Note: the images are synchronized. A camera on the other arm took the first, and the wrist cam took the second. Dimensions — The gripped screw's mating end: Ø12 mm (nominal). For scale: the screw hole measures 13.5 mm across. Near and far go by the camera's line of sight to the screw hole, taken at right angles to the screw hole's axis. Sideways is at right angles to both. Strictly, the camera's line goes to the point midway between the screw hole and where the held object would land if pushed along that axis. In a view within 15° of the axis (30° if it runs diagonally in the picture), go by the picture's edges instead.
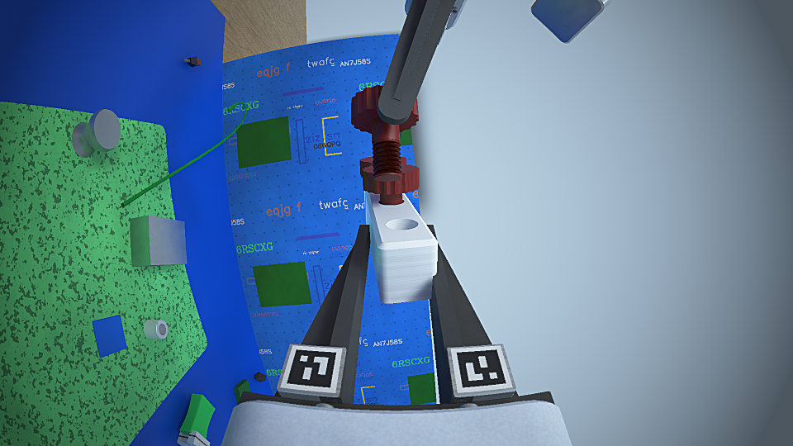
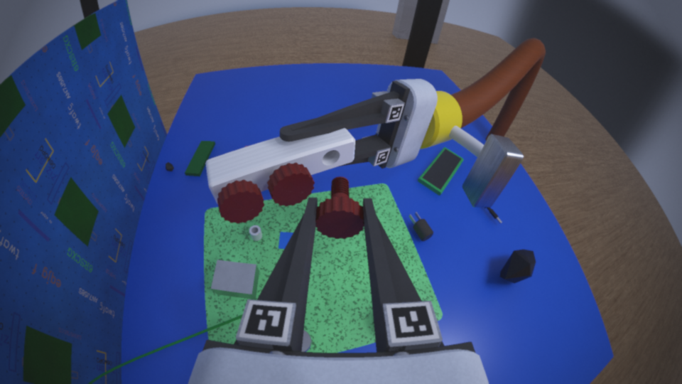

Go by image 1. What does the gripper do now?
Swing the gripped screw's back end 26° towards the camera, pivoting on its tip. Shift the gripped screw 5.5 mm right and 1.5 mm towards the camera. Then push it straight in.
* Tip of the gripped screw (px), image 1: (387, 178)
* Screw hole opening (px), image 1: (402, 224)
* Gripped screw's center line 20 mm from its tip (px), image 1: (385, 132)
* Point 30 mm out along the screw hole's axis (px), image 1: (401, 152)
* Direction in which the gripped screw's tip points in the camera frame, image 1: [0.05, 0.99, -0.10]
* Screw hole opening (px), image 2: (331, 157)
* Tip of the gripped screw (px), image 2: (340, 182)
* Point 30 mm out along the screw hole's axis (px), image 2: (350, 187)
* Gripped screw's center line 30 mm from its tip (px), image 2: (339, 218)
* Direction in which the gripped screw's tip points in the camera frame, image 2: [0.00, -0.74, 0.68]
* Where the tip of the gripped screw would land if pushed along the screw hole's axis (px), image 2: (328, 164)
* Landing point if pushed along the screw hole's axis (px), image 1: (389, 223)
